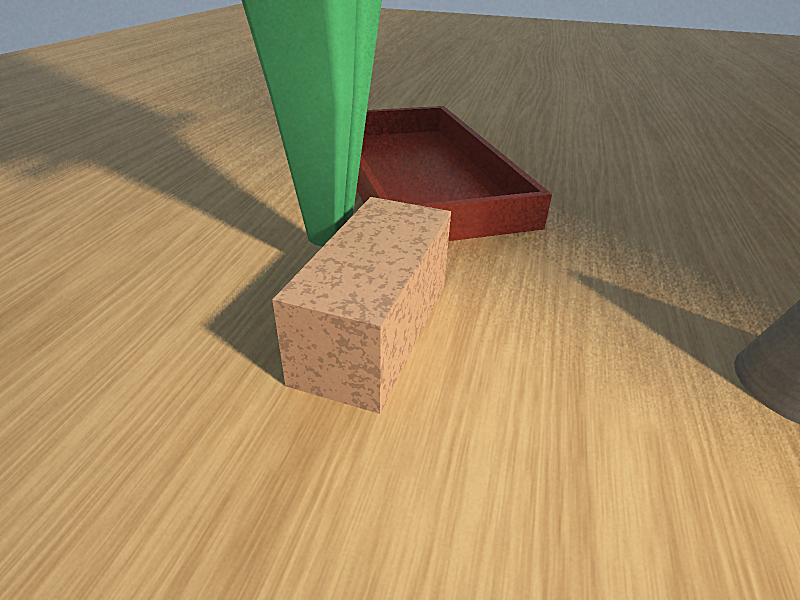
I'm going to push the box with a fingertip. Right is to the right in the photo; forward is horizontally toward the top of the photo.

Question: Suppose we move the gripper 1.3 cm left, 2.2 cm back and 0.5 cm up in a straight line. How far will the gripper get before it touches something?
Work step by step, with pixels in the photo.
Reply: Path of the gripper's tip: (330, 240) to (291, 255)
Height above the table: 1.2 cm to 1.7 cm
Nothing is in the way.
Answer: All the way
